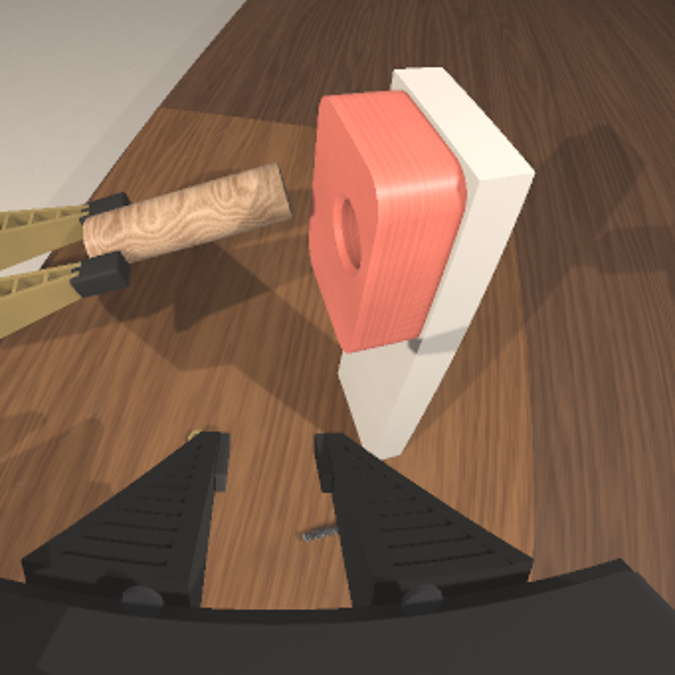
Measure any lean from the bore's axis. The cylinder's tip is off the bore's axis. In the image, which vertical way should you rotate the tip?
Down

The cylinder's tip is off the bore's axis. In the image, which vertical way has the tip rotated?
Up

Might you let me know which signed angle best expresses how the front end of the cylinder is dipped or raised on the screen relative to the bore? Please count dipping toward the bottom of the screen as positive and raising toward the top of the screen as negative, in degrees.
-8°

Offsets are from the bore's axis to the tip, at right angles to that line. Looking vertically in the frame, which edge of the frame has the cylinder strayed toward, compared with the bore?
The top edge

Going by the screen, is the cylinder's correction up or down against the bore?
The correction is down on the screen.

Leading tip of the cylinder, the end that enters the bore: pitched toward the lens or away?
Toward the lens

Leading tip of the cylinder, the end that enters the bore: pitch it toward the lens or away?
Away

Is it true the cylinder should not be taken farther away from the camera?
Yes

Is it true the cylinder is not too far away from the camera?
No

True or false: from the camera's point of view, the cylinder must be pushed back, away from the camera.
False
